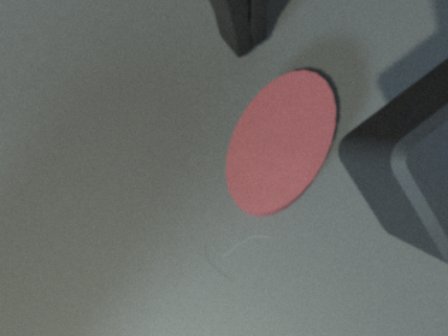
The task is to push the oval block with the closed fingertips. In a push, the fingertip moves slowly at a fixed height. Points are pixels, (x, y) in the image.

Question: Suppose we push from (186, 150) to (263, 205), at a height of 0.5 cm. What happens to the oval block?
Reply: It slides, and turns counterclockwise by about 35° (seen from above).
